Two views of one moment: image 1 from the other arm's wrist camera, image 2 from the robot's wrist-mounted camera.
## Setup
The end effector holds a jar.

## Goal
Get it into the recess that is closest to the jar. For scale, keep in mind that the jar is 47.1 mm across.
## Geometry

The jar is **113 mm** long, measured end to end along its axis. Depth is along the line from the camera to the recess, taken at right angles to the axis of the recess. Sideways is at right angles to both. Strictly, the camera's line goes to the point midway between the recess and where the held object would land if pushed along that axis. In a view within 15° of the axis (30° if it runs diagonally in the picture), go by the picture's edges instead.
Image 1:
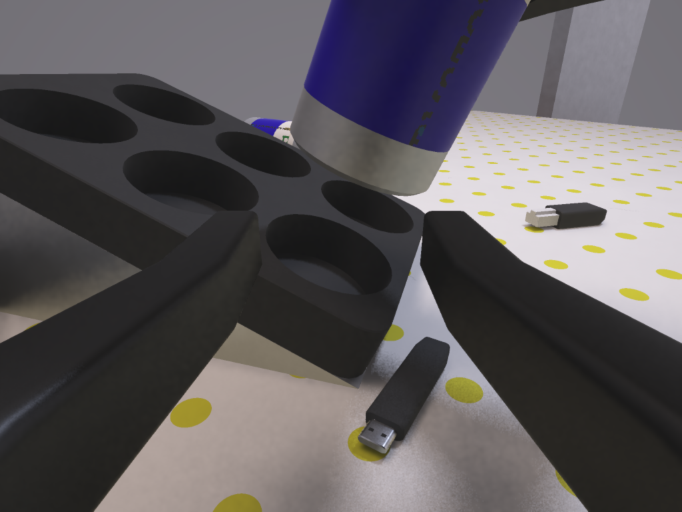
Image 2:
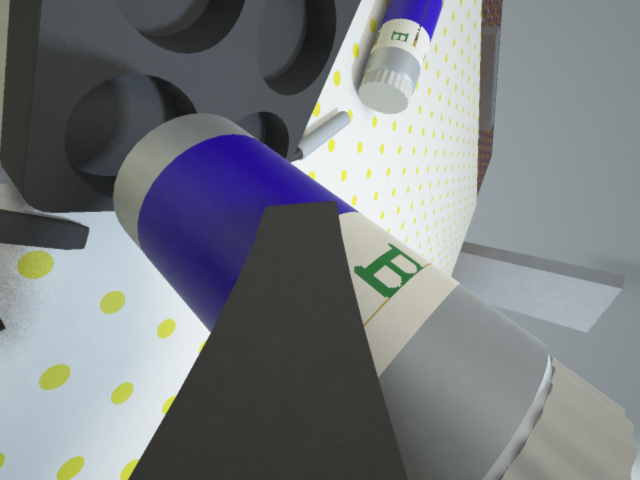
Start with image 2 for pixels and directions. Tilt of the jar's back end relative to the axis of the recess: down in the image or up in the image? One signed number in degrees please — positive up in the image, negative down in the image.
0
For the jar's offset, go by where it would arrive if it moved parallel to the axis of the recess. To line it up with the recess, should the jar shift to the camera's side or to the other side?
the other side
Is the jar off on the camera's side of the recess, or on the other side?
the camera's side
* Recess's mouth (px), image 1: [330, 250]
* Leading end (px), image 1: [358, 160]
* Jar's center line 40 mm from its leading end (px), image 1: [416, 26]
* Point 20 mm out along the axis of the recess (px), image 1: [351, 203]
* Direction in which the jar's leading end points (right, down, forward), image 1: [-0.37, 0.79, 0.49]
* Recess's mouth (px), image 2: [142, 143]
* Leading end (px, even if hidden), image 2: [190, 183]
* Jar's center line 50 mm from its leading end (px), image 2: [298, 281]
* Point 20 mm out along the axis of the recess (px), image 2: [171, 169]
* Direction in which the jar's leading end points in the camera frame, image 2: [-0.71, -0.57, 0.41]
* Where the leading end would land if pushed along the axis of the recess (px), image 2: [135, 134]
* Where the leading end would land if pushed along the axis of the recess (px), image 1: [321, 249]
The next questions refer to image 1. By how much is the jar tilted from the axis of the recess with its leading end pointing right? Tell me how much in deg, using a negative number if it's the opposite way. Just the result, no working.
0
